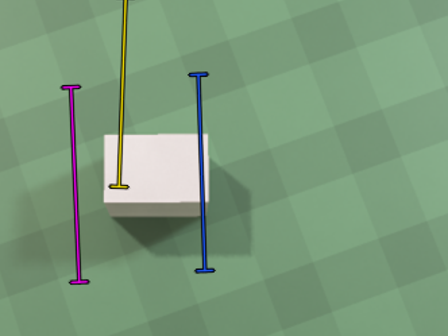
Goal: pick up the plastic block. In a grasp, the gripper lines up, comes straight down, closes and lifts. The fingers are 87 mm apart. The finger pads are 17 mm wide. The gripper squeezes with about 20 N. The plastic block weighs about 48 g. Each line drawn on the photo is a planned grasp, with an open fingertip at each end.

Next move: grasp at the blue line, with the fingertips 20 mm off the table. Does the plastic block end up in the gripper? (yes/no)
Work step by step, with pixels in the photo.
Open fingertips: [198, 74] and [204, 270]
Way in: clear.
The fingers overlap it by 23 mm from their tips.
Width at the pads: 28 mm
Once gripped, the pads press on it head-on.
Weight: about 48 g
Center of mass: [157, 177], 19 mm horizontally from the middle of where it's gripped
The pads can hold that.
Answer: yes
